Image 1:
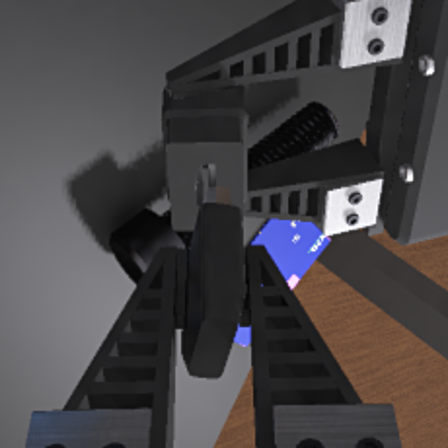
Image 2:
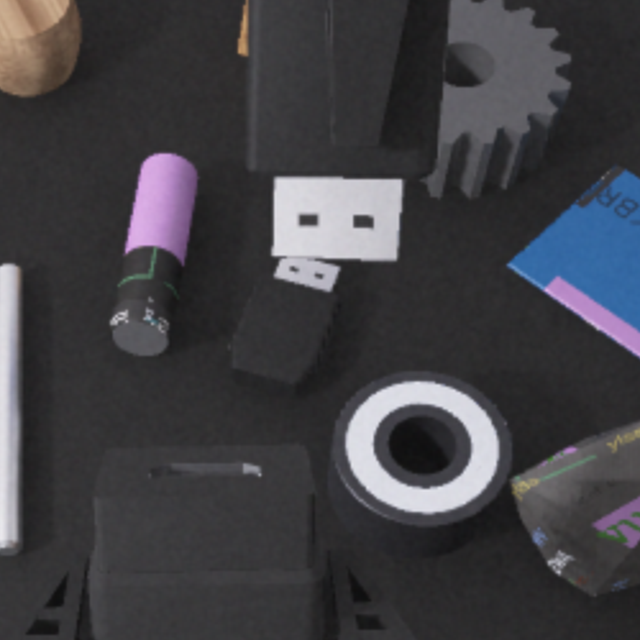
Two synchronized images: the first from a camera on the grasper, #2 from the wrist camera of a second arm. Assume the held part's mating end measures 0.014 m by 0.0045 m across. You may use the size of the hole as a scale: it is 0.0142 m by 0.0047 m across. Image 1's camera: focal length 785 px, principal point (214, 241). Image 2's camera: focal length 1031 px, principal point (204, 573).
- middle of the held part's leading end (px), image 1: (211, 212)
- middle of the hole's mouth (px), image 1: (206, 188)
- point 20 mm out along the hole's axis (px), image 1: (206, 246)
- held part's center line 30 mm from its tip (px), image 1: (212, 324)
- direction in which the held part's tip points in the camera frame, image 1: [-0.01, -0.68, 0.74]
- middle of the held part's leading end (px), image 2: (336, 257)
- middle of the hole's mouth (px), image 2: (204, 469)
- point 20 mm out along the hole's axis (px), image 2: (200, 313)
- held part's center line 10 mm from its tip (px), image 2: (340, 164)
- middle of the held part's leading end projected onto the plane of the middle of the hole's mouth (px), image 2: (329, 471)
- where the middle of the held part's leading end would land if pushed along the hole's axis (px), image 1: (210, 134)

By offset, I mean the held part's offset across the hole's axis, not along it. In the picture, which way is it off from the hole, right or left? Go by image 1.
right

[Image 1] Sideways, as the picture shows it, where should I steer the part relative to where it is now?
Further left

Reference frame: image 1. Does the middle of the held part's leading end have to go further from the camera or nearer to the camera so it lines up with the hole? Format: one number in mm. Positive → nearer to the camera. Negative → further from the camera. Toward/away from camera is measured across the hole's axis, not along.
-15.9

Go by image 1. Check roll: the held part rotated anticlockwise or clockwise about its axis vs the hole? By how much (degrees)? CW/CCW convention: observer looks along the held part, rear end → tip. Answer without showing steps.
clockwise, 12.8 deg

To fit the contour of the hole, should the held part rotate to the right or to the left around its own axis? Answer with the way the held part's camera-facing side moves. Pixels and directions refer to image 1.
left

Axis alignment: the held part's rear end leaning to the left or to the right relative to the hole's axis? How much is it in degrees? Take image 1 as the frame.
left, 0.1 deg

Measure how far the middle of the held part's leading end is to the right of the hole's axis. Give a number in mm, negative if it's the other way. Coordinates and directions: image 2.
15.9

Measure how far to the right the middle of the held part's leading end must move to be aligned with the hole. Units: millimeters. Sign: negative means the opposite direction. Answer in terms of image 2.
-15.9
